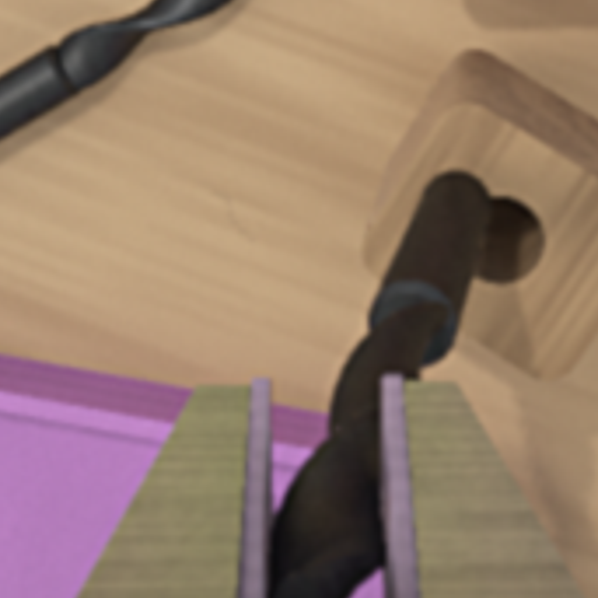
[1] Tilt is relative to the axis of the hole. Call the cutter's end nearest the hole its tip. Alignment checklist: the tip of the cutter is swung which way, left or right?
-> right
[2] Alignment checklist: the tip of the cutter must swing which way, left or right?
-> left
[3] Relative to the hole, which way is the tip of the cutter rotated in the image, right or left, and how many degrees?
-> Right, 4 degrees
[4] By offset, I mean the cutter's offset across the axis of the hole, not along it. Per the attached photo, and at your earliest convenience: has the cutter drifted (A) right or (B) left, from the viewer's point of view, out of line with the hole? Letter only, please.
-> B
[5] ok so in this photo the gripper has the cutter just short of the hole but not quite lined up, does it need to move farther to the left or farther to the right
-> farther to the right
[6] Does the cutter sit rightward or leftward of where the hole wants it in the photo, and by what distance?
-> Leftward, 5 mm
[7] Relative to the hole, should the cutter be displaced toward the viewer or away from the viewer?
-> Away from the viewer
